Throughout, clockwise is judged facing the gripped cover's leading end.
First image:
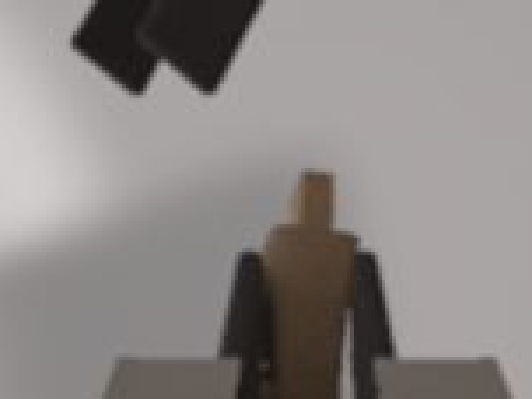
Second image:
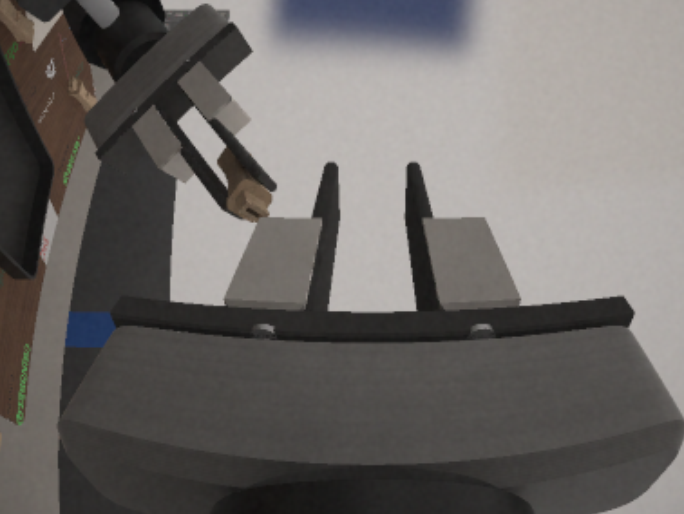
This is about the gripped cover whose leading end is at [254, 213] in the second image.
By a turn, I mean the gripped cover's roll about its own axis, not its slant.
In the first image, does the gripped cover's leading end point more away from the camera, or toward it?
Away
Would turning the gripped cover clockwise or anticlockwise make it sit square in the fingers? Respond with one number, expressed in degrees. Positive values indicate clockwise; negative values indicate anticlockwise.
+12.3
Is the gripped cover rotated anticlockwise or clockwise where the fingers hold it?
Anticlockwise
